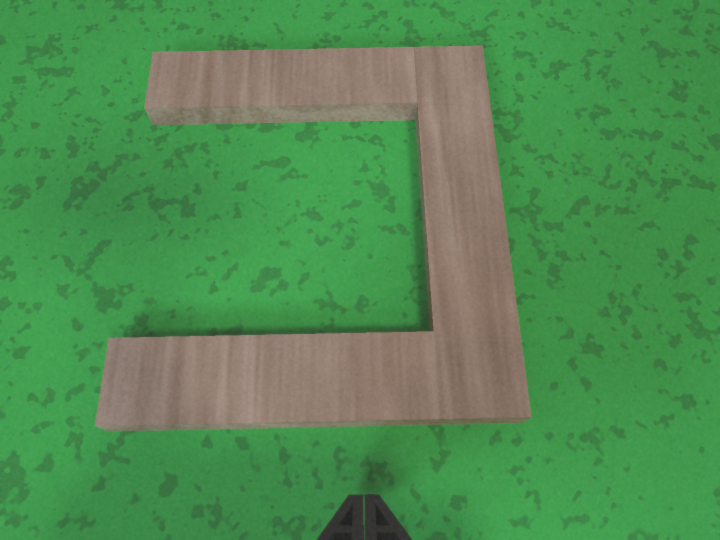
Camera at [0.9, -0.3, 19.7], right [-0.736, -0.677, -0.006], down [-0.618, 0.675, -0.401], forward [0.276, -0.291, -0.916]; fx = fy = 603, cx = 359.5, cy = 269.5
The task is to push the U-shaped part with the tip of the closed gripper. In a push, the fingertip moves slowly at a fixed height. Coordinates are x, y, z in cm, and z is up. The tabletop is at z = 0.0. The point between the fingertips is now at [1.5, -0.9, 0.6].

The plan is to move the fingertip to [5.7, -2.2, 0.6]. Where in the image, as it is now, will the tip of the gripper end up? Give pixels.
[295, 376]

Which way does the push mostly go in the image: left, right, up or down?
up

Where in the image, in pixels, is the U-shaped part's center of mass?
[354, 215]

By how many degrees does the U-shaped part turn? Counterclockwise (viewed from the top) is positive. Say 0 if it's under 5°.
-6

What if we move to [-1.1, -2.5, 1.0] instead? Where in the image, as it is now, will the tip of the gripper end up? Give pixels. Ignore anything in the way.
[470, 524]

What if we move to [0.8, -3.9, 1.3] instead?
[449, 437]
